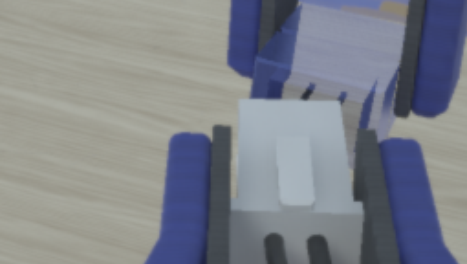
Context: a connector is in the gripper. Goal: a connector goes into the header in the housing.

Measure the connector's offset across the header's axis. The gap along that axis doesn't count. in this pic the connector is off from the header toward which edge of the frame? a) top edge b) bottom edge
a
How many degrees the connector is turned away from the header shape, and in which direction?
5.7° counterclockwise
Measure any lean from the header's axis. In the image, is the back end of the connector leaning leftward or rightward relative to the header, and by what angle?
Rightward, 18.0°
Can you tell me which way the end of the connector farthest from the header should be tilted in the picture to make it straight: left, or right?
Left
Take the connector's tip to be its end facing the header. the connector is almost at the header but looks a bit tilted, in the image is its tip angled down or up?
its tip is angled up.
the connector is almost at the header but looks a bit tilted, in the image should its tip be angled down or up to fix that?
its tip should be angled down.
